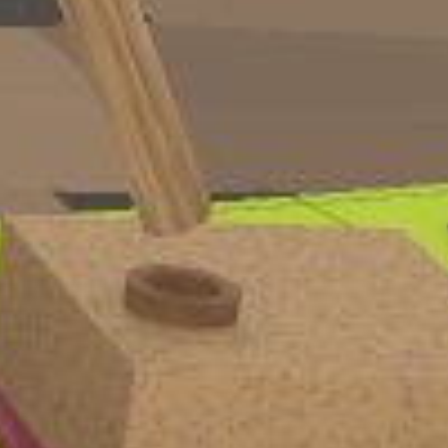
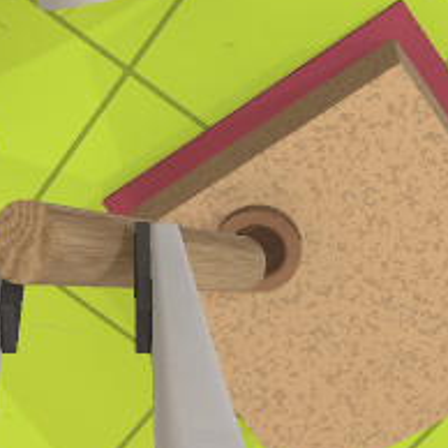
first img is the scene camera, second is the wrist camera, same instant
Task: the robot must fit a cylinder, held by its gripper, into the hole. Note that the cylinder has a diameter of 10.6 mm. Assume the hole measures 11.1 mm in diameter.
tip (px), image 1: (178, 219)
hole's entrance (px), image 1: (184, 284)
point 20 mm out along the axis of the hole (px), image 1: (203, 156)
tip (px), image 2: (239, 263)
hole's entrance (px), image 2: (256, 252)
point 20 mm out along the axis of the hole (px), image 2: (249, 293)
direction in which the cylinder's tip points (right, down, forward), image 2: [0.43, 0.07, 0.90]
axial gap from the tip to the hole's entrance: 10.5 mm
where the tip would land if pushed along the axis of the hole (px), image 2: (243, 243)
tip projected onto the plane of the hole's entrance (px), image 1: (168, 286)
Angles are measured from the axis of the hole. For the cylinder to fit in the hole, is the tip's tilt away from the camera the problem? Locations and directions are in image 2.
Yes
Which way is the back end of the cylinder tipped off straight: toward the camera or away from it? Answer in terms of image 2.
The back end is tipped toward the camera.
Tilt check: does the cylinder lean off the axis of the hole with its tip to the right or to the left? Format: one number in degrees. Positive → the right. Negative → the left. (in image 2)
19
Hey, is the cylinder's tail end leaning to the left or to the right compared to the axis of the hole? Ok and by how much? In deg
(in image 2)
left, 19 degrees
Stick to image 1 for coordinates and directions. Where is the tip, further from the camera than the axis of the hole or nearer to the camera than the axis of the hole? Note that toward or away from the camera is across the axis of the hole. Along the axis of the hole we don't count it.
nearer
